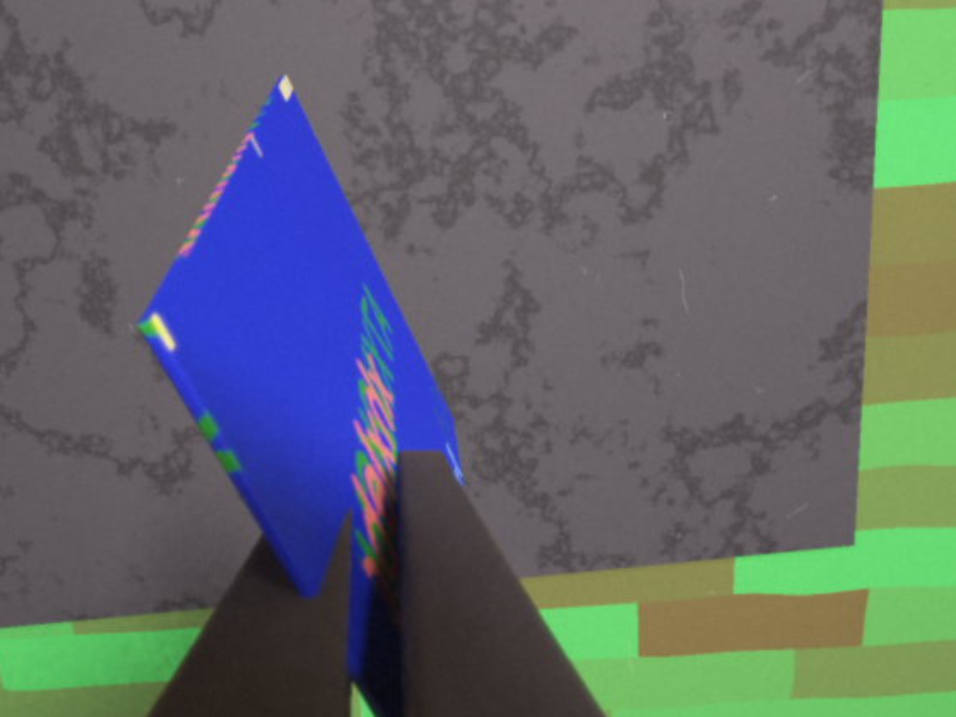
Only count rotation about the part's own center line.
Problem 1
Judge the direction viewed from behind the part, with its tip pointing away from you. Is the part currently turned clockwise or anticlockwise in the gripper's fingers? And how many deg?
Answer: 25° anticlockwise

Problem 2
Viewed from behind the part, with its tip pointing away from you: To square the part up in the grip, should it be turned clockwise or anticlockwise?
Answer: Clockwise

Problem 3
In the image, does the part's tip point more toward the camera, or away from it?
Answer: Away
